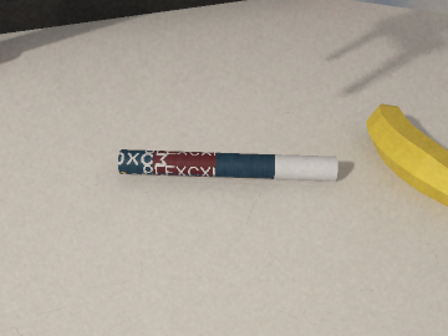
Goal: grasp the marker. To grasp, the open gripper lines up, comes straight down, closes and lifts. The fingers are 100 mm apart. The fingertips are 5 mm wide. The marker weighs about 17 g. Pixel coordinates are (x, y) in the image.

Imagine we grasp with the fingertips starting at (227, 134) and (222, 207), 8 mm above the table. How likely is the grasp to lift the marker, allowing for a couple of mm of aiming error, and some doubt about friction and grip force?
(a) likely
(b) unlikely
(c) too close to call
a
